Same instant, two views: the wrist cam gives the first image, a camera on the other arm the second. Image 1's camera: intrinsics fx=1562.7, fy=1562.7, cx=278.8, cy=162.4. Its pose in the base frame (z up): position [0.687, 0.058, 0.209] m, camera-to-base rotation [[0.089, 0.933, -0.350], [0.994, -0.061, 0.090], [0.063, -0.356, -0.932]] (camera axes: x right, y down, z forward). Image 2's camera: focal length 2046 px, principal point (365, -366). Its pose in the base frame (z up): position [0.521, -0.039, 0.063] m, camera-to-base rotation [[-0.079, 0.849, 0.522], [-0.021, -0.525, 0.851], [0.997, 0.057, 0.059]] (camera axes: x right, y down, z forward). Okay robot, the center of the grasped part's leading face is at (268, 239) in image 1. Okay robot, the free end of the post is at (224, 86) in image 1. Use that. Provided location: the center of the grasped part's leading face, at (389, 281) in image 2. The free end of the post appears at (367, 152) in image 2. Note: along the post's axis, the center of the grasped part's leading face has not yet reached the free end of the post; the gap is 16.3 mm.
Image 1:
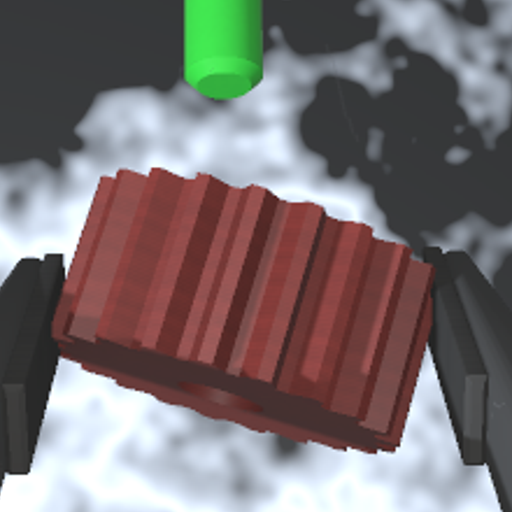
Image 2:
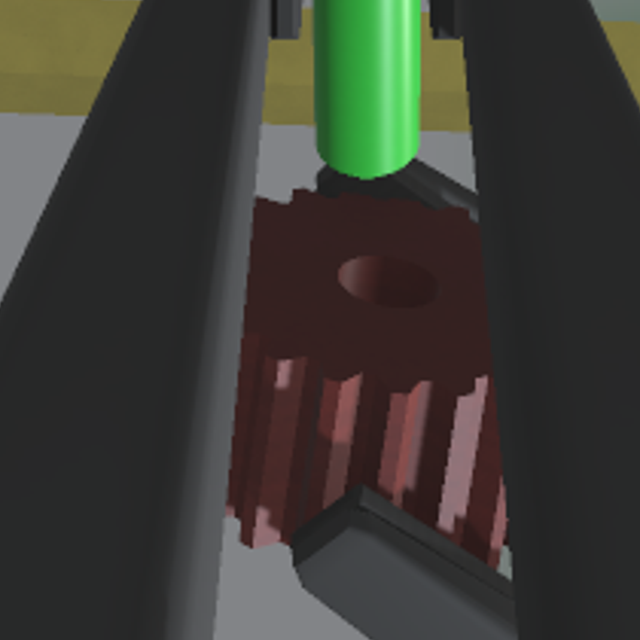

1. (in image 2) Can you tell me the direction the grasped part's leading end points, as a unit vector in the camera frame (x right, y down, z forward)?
[0.14, -0.98, -0.17]

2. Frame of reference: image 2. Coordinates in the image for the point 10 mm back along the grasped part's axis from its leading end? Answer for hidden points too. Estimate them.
(370, 400)

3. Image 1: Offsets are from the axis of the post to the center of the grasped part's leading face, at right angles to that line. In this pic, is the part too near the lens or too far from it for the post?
Too near

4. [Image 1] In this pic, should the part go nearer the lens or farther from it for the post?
Farther

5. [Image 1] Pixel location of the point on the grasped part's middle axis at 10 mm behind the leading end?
(236, 346)

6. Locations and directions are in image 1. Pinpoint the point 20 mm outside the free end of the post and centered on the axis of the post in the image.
(226, 285)

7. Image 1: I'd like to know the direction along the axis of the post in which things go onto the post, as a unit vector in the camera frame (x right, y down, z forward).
[-0.02, -0.90, 0.43]

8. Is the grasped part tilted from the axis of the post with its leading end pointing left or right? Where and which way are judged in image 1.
right

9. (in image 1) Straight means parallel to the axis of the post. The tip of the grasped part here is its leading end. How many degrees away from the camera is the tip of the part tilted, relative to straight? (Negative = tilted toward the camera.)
-8°

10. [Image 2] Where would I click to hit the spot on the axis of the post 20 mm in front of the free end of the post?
(368, 354)

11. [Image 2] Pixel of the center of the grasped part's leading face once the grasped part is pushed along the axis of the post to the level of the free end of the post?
(389, 116)

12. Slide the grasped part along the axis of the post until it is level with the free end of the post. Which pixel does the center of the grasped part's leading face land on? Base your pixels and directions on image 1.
(265, 77)
